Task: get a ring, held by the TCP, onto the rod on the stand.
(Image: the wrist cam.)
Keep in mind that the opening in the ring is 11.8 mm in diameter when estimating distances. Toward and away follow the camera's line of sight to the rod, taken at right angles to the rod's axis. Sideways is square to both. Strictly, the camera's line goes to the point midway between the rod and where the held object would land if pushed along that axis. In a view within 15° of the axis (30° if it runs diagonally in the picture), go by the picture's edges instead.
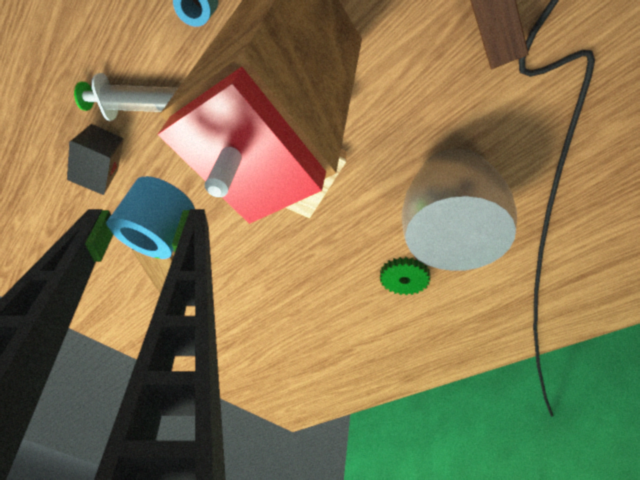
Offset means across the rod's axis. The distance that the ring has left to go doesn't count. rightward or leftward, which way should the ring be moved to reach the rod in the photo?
rightward
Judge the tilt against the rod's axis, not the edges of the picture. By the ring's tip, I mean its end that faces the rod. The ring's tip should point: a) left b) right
a
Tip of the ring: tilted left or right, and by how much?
Right by 3°
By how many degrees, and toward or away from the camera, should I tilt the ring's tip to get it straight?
15 degrees, away from the camera.
